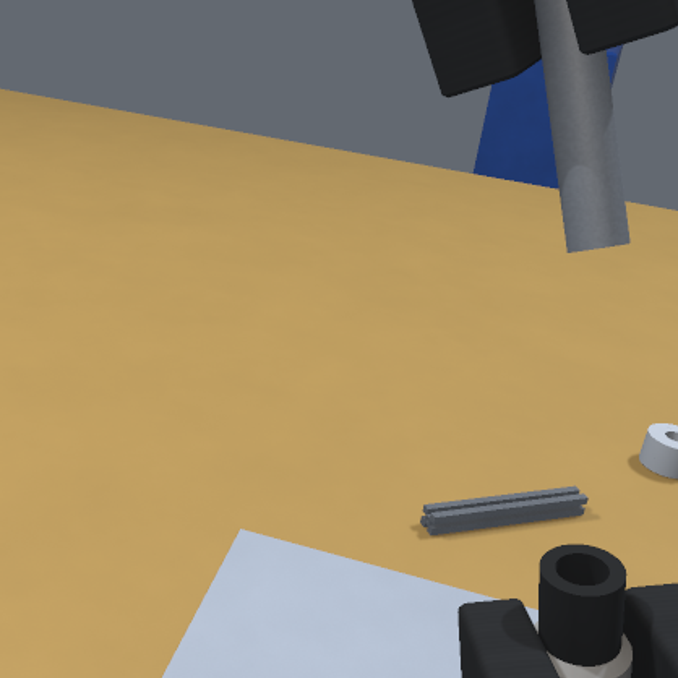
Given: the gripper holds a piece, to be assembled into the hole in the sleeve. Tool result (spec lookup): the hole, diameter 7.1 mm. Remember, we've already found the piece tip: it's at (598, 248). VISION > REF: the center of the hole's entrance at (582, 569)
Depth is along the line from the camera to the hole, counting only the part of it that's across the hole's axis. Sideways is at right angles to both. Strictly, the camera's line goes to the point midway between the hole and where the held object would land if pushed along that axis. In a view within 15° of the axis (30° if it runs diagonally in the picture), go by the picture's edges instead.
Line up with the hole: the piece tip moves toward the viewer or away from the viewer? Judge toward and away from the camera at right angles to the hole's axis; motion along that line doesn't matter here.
away

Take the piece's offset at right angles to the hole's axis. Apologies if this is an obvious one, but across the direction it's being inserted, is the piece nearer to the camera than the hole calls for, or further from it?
nearer

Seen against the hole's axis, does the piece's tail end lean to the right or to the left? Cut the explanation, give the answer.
left

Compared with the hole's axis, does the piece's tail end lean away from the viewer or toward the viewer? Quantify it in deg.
19.0° away

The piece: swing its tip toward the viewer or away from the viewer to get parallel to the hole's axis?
away
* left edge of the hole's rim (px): (555, 565)
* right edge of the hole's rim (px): (609, 572)
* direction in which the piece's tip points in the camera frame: [0.15, 0.99, 0.06]
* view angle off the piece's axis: 89.3°
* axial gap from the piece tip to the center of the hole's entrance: 5.0 cm
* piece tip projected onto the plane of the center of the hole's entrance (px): (583, 600)
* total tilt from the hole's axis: 20.9°
